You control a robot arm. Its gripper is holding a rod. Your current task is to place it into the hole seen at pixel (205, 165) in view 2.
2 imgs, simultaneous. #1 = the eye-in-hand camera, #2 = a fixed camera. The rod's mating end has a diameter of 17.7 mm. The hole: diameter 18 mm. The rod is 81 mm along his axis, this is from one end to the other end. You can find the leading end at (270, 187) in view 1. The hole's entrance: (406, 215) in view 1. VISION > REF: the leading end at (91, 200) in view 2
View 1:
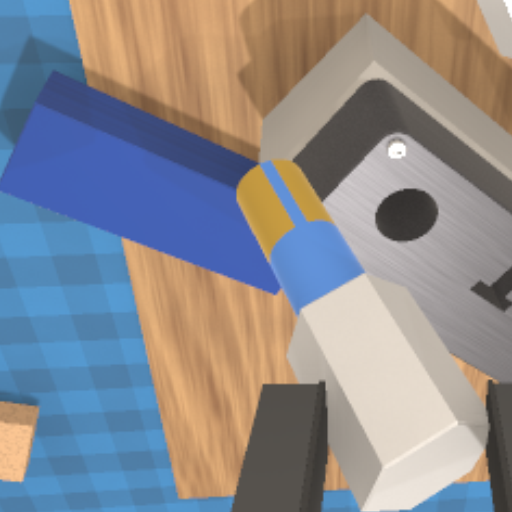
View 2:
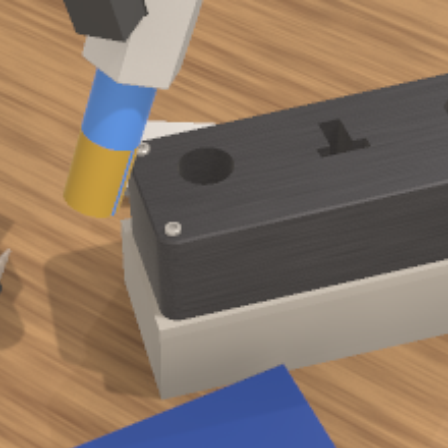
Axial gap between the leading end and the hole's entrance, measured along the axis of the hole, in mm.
6.8 mm

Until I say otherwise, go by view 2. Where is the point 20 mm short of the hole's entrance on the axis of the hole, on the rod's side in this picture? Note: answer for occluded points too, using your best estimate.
(204, 112)

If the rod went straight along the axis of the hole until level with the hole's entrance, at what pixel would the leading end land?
(93, 217)

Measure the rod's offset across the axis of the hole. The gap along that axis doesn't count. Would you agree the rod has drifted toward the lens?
Yes

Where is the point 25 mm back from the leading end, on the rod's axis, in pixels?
(113, 126)

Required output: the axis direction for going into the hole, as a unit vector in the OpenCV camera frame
[0.10, 0.58, 0.81]

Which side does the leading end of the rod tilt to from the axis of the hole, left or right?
Left

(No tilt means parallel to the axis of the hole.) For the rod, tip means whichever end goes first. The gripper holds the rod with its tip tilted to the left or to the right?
The tip is tilted to the left.

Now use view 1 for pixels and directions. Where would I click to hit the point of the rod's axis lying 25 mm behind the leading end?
(309, 255)

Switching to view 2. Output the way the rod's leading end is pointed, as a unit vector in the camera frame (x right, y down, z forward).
[-0.24, 0.67, 0.70]

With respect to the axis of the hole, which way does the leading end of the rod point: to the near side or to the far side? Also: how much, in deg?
8° to the near side

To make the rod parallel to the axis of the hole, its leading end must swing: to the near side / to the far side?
Far side

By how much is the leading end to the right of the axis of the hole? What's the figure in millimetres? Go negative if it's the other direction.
-35.8

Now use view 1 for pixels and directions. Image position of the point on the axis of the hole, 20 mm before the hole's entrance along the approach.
(422, 259)

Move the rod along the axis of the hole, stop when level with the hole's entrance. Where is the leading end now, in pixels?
(269, 173)

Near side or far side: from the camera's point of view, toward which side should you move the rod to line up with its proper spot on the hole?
Far side

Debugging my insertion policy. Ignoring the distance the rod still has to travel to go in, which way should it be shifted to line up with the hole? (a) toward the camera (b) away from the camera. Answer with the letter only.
b

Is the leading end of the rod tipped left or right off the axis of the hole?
Left

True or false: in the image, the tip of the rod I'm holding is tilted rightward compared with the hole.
False

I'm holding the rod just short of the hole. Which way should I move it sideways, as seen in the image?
Right.
